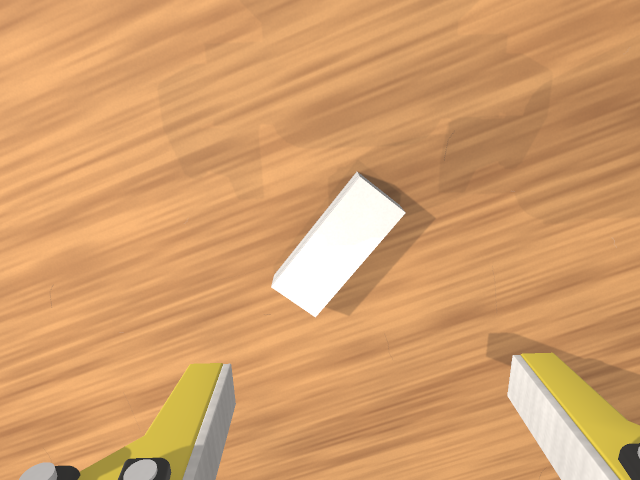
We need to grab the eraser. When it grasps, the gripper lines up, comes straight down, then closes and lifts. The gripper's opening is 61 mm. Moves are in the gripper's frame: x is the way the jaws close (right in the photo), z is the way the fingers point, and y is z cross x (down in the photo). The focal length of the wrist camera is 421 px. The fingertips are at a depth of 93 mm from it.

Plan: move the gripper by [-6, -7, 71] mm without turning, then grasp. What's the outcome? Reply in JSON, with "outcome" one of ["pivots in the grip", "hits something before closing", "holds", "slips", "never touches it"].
{"outcome": "holds"}

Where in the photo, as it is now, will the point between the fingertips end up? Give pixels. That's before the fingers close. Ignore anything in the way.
[333, 243]
